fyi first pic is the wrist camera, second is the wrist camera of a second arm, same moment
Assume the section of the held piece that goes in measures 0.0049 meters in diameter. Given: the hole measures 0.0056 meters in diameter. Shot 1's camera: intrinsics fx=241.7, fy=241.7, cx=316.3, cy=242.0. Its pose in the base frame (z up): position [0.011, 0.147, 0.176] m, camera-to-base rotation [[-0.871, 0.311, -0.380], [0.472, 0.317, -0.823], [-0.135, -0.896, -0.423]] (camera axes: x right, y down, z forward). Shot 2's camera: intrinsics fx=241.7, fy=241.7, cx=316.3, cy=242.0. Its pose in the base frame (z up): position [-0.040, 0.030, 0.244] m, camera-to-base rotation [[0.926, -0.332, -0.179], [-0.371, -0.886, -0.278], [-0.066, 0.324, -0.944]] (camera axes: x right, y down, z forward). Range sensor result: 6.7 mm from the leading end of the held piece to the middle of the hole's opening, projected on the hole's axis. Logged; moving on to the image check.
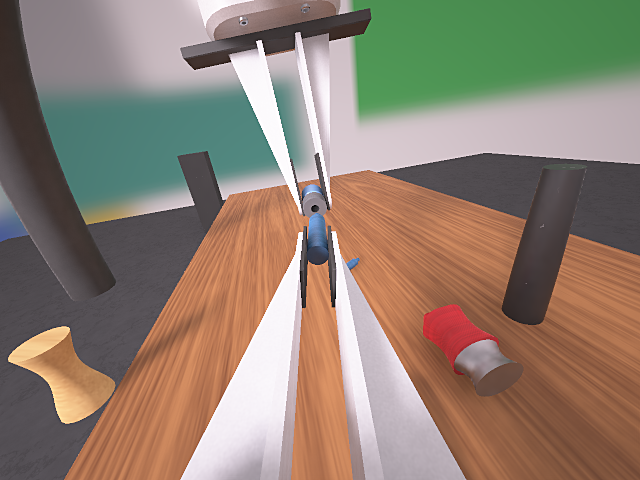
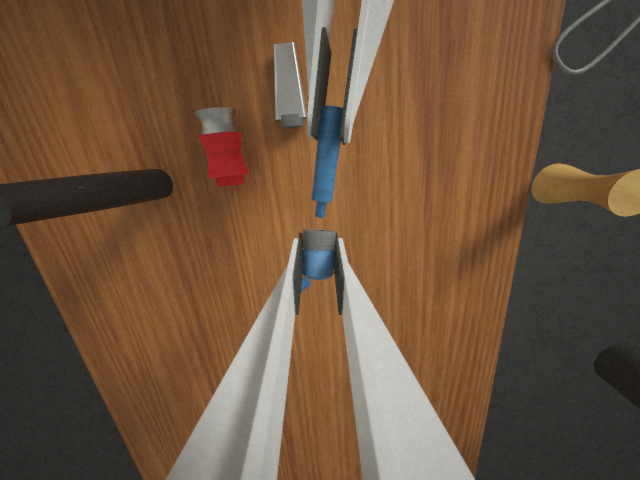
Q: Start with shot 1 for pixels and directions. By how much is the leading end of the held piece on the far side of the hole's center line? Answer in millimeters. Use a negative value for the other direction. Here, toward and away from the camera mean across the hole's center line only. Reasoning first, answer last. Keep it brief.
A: Shot 1: tip at (317, 216), hole at (315, 208)
Shot 2: tip at (319, 217), hole at (319, 230)
Let g be the gap along the axis, d the offset away from shot 1's camera, and s the offset to the right in shot 1
s ≈ 0.2 mm
In shot 1 it looks 5.2 mm out along the axis: 0.5 g + 0.87 d = 5.2
In shot 2 it looks 6.8 mm out along the axis: 1.0 g + 0.06 d = 6.8
Solving: g = 6.7 mm, d = 2.1 mm
Final answer: +2.1
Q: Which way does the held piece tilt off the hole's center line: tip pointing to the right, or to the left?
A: right
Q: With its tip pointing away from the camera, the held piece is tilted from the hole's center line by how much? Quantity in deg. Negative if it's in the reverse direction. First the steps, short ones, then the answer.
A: If it were straight, the held piece would be seen about 31° from end-on
It's seen about 23° from end-on
Its tail end leans 31 - 23 = 8° nearer to the camera, so its tip points further from the camera
Final answer: +8
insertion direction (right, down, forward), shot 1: [-0.11, -0.60, 0.79]
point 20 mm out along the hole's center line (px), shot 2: (321, 190)
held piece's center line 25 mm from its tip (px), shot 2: (326, 166)
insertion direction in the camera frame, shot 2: [-0.05, 0.99, 0.11]
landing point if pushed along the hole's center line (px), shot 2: (318, 230)
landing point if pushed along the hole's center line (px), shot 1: (316, 211)
